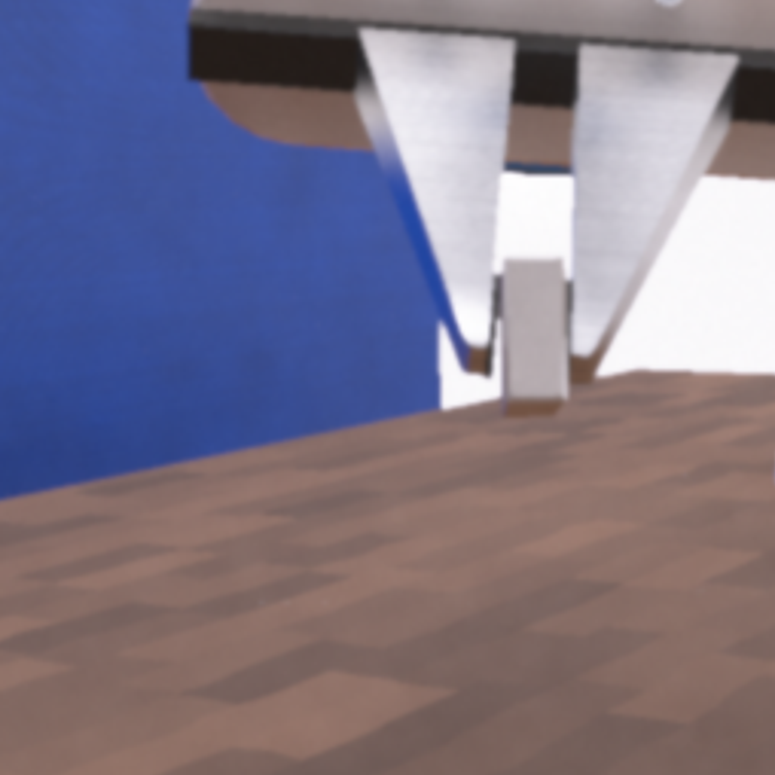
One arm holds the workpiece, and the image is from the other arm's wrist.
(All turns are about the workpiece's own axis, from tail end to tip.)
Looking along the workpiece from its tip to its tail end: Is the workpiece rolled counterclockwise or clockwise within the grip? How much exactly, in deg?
6° counterclockwise
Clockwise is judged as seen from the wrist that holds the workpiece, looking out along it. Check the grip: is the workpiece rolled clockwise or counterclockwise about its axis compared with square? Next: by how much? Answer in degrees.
6° clockwise
